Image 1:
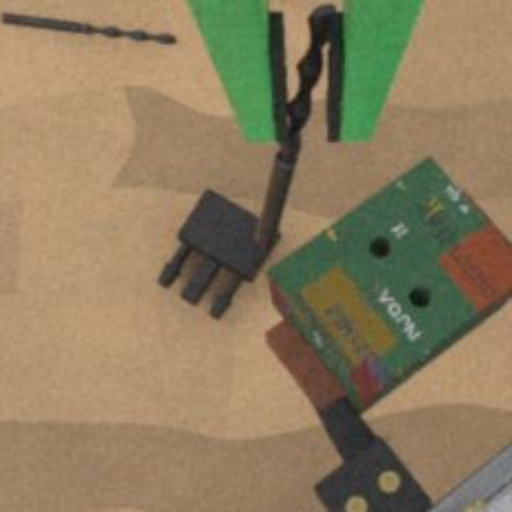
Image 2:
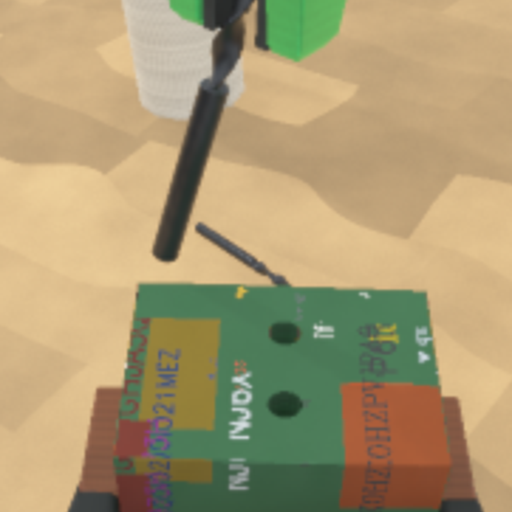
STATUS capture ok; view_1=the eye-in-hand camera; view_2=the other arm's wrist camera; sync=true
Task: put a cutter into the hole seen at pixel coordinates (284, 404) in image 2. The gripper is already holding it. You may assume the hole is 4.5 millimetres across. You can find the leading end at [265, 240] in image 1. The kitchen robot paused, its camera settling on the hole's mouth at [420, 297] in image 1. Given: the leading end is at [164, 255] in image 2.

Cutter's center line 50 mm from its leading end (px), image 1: [305, 83]
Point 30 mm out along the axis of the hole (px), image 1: [439, 251]
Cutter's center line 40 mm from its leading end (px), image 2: [236, 16]
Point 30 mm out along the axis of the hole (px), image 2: [297, 223]
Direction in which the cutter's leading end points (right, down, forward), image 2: [-0.30, 0.69, 0.66]
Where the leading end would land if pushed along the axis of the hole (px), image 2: [164, 258]
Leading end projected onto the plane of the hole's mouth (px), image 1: [265, 241]
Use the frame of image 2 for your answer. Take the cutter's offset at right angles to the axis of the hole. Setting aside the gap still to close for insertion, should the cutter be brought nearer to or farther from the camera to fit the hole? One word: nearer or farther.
nearer
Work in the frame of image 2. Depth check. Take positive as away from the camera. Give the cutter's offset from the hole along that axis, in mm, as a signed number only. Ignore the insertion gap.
+29
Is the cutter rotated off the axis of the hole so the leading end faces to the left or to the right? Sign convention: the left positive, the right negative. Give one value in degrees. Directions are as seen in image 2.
15
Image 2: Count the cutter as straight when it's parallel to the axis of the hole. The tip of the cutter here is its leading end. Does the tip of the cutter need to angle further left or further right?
Further right
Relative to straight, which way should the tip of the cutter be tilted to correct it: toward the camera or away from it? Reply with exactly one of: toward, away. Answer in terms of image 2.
away
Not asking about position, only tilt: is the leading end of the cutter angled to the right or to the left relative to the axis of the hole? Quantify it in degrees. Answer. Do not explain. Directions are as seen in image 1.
Left, 8°
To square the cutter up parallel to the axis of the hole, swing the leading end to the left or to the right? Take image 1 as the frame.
Right
